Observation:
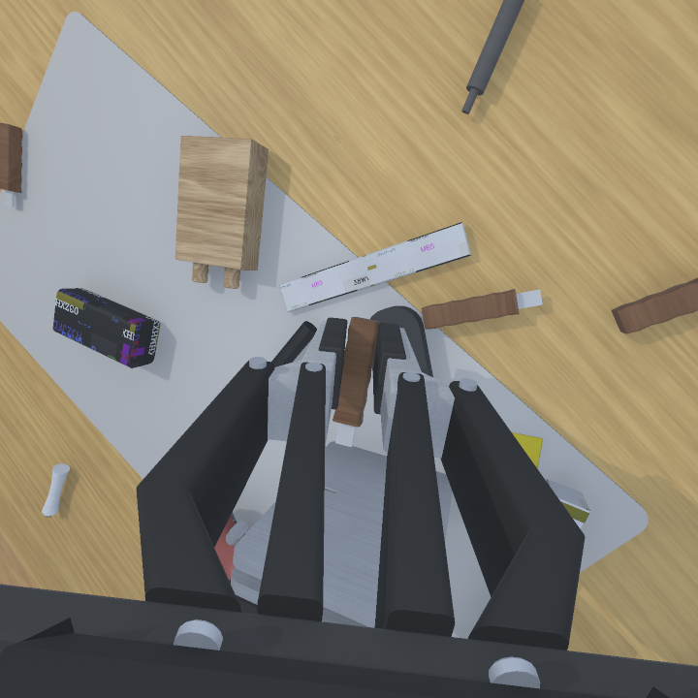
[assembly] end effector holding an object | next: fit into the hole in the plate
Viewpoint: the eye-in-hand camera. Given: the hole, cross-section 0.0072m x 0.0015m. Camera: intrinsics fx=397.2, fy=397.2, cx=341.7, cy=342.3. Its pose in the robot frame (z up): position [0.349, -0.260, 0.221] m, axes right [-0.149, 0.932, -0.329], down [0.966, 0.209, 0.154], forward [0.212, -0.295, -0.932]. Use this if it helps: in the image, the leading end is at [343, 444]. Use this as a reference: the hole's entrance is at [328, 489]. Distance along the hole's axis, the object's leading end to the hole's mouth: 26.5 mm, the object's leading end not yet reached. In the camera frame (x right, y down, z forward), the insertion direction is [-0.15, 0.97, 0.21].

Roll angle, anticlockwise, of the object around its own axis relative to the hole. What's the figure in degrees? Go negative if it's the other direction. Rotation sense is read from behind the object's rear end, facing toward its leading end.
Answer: 5
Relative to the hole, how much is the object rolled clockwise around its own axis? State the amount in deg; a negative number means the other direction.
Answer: -5
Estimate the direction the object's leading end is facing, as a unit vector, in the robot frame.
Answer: [1.00, 0.01, 0.09]
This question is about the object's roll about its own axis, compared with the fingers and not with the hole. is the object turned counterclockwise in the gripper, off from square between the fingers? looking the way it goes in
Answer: no
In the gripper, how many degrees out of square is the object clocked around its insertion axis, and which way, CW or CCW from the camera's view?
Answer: 12° CW
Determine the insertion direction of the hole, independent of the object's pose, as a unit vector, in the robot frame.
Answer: [1.00, 0.00, 0.00]
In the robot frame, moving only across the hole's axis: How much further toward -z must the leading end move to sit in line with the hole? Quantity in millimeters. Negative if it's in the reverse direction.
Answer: 8
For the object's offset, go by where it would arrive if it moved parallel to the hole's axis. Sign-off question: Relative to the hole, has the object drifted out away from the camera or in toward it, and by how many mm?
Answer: In toward the camera, 9 mm
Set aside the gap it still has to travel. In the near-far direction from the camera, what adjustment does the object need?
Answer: Move it farther from the camera.
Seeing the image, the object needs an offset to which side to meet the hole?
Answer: The left
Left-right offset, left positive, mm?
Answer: -3 mm
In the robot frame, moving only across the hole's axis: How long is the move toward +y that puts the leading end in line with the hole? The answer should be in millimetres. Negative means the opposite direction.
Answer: -6
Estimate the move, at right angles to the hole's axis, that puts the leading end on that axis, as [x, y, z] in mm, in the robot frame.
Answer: [0.0, -5.6, -8.2]
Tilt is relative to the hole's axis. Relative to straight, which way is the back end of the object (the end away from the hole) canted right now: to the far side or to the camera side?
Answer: Far side
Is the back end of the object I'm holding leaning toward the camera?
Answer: No.
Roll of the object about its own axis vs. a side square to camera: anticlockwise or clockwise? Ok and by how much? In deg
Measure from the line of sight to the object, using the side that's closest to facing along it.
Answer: 10° clockwise
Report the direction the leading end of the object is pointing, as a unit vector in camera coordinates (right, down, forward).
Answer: [-0.17, 0.98, 0.12]
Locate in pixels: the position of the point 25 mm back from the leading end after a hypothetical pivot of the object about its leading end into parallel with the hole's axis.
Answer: [353, 384]
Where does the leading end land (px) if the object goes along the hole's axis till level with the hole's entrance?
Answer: [334, 503]
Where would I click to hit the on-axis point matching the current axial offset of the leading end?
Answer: [337, 433]
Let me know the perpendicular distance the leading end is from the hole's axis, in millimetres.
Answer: 10
